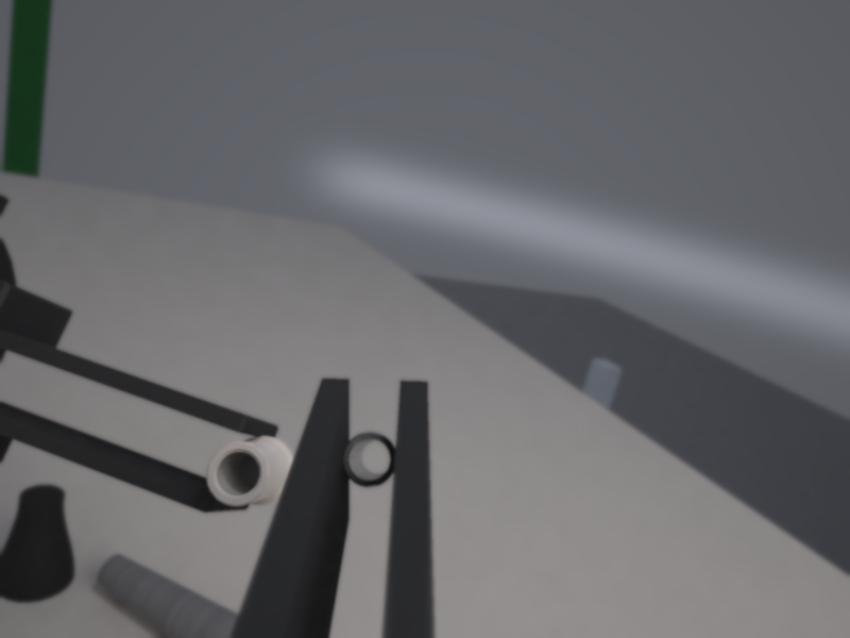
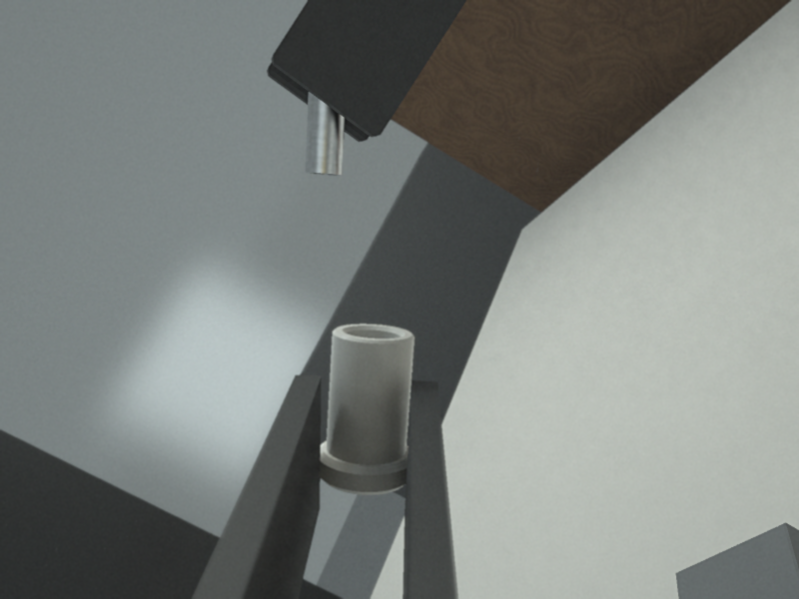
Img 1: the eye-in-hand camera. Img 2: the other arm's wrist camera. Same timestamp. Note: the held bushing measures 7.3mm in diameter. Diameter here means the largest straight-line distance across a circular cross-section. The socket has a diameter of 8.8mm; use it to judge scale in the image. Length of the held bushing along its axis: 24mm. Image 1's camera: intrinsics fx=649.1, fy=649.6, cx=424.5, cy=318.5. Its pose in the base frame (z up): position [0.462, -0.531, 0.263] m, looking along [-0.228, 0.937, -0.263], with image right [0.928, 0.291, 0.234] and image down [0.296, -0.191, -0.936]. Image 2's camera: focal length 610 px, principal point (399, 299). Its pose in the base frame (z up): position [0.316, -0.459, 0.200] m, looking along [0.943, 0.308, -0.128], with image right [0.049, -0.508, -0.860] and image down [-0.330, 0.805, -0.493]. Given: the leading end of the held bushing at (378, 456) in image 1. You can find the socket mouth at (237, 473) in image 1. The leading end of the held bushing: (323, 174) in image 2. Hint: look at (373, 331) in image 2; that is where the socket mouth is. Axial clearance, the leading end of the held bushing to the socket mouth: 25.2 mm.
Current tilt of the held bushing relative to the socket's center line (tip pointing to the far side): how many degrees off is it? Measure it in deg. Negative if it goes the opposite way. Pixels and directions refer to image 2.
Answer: 0
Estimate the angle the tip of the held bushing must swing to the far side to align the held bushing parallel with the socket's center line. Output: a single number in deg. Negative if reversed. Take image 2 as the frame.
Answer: 0
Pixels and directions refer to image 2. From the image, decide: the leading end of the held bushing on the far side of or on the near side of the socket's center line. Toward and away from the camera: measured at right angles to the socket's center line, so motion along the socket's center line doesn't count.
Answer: Far side
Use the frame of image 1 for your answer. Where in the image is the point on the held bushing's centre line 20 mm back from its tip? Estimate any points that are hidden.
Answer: (371, 458)
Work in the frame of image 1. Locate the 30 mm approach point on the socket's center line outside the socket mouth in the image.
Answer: (189, 480)
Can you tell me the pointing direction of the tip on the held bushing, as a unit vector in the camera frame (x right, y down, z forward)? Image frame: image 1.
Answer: [-0.02, 0.19, 0.98]
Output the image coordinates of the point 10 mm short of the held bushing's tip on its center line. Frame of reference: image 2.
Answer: (325, 121)
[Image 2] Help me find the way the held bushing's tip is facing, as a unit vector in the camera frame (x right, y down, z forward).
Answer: [-0.07, 0.99, 0.15]
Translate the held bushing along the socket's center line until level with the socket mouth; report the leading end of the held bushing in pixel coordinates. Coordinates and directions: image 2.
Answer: (317, 300)
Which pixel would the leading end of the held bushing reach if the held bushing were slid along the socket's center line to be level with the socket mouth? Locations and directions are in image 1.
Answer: (383, 455)
